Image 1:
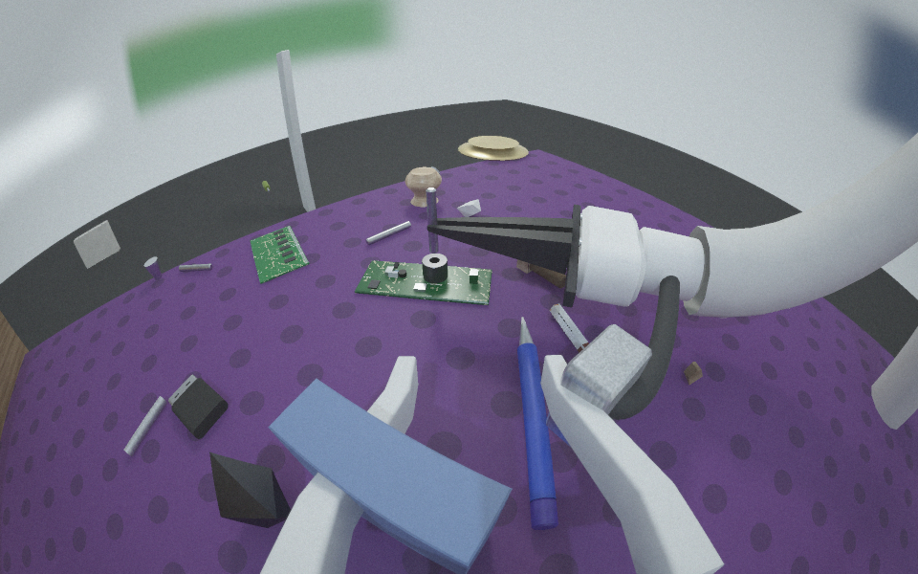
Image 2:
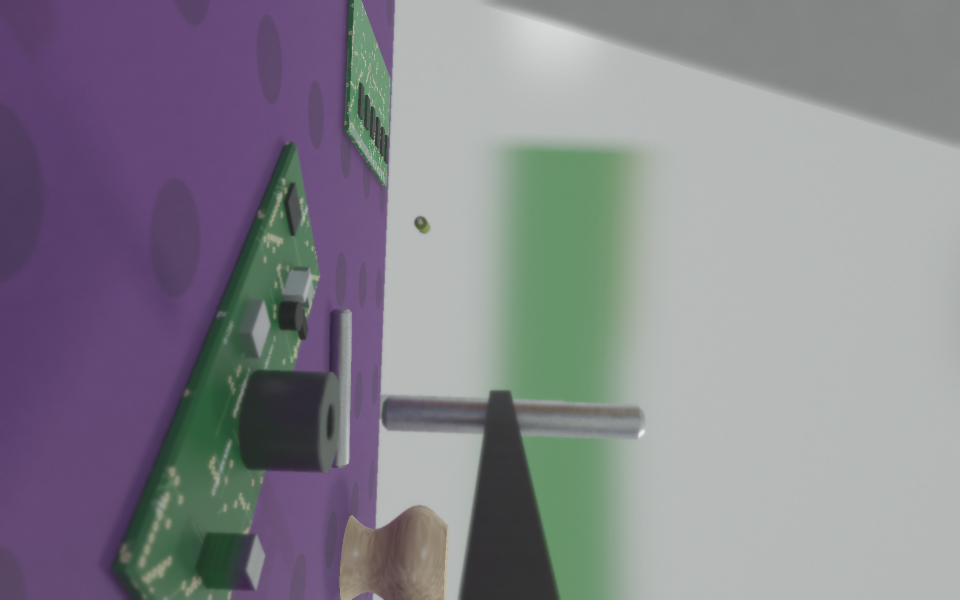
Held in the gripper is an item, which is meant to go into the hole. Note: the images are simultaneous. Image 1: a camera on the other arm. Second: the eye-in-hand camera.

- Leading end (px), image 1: (434, 251)
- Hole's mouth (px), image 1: (434, 260)
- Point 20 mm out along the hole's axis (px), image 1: (433, 239)
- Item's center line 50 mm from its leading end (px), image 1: (431, 192)
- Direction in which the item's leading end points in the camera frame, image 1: [0.00, 0.77, 0.63]
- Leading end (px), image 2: (383, 413)
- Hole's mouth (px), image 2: (330, 421)
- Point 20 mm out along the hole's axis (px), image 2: (425, 425)
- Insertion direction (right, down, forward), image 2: [-1.00, -0.03, 0.00]
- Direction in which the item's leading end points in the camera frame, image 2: [-1.00, -0.03, 0.00]
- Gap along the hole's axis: 12 mm
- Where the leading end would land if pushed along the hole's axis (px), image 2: (326, 411)
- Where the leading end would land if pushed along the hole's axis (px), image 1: (434, 263)
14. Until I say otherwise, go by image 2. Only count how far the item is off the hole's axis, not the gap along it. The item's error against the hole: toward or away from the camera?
Toward
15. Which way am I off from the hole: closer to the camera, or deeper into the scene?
Closer to the camera.
